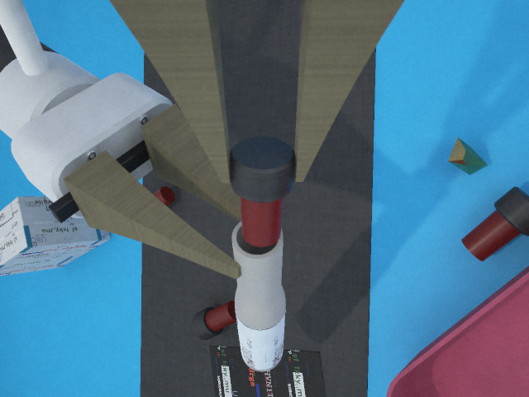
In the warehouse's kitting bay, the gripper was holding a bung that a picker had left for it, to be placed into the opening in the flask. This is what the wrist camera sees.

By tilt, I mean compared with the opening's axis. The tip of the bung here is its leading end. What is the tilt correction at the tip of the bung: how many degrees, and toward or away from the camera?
12° away from the camera
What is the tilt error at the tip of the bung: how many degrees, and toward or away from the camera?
12° toward the camera
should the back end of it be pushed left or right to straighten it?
left
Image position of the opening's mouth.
(257, 236)
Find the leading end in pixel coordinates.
(261, 233)
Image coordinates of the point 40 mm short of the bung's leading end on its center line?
(262, 155)
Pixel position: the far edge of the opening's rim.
(256, 219)
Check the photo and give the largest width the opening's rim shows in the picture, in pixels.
42 px
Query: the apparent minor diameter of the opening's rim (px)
35 px
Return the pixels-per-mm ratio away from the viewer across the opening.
1.9
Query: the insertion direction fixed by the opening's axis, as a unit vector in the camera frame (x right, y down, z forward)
[0.01, 0.63, 0.77]
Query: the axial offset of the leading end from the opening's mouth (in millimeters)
2.5 mm
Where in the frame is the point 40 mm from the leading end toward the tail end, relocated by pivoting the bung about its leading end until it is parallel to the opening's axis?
(259, 170)
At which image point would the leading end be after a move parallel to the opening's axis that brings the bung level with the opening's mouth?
(261, 236)
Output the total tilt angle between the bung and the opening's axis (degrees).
12°
